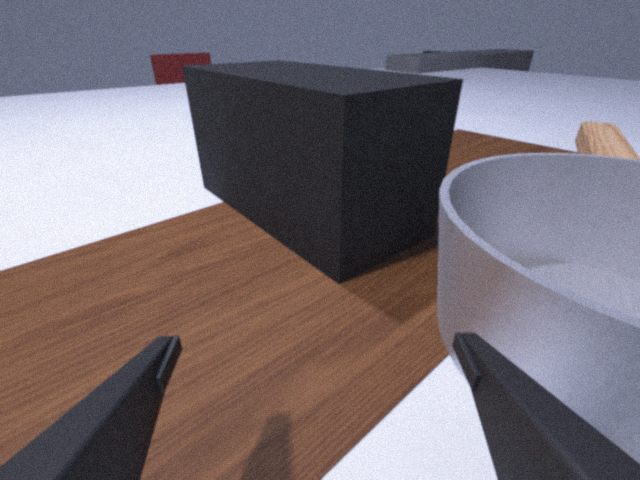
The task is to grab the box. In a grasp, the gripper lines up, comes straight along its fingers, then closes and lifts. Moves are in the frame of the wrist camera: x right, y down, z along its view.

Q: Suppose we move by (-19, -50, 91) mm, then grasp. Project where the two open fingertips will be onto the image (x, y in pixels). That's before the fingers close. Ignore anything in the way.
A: (212, 196) and (352, 195)

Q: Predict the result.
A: A finger hits the box on the way in.
